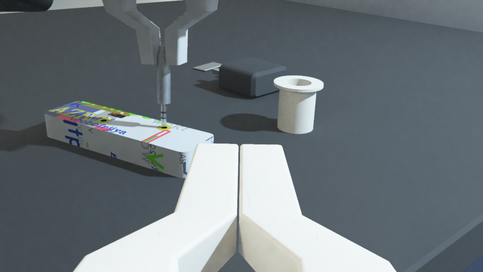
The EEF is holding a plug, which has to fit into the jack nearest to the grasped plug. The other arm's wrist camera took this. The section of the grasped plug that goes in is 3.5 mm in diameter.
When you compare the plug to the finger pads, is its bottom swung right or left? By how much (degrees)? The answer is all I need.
3 deg left

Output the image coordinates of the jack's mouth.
[164, 127]

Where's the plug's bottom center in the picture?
[163, 124]

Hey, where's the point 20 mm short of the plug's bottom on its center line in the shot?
[163, 93]

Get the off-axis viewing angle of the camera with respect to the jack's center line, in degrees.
69

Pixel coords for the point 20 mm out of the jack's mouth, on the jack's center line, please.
[163, 96]

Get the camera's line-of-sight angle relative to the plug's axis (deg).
74

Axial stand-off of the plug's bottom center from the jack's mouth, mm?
1.8 mm

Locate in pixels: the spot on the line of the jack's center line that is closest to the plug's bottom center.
[164, 124]

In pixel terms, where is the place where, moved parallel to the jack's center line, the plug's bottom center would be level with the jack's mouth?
[164, 127]

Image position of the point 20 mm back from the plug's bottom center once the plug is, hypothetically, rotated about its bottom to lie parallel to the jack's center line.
[163, 93]
